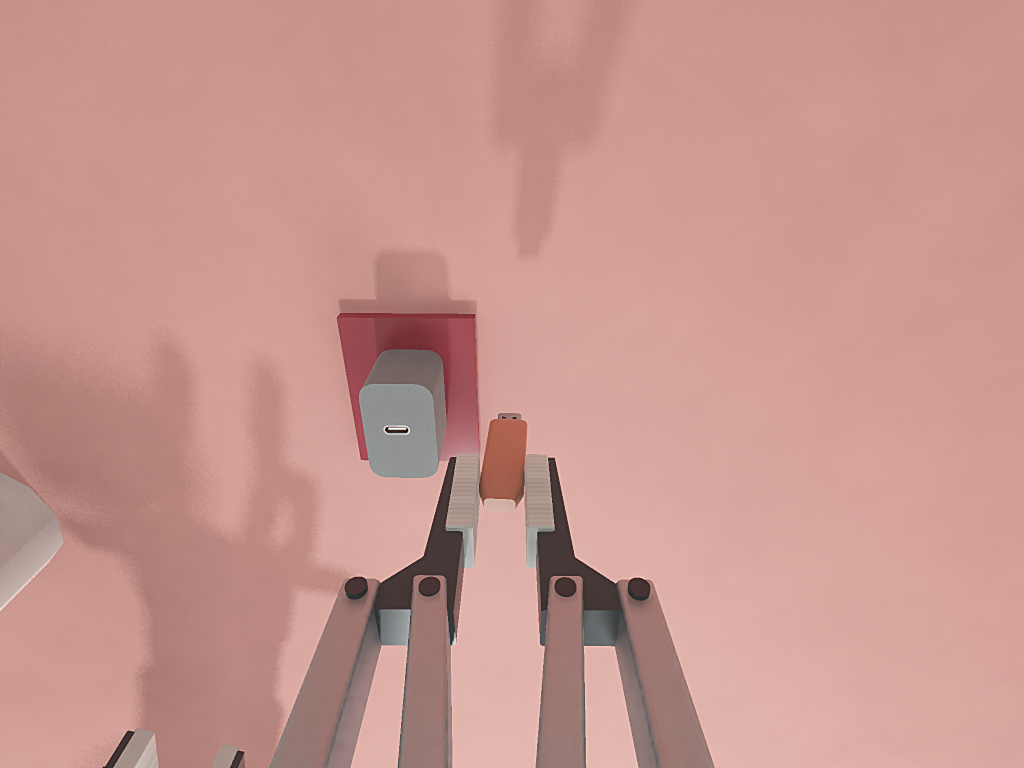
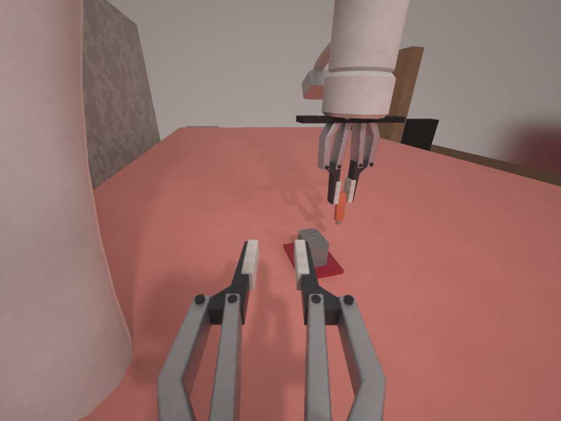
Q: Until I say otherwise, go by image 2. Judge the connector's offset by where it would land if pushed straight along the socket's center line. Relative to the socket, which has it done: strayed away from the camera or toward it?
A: away
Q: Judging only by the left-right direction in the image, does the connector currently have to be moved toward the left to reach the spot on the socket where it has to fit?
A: Yes
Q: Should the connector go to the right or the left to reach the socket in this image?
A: The left
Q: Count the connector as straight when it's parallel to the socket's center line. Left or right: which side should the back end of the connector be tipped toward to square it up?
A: Right
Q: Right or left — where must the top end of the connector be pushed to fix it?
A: It must be pushed to the right.
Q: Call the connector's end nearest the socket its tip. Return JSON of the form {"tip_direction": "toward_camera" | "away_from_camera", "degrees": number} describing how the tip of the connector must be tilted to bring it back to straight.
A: {"tip_direction": "toward_camera", "degrees": 2}
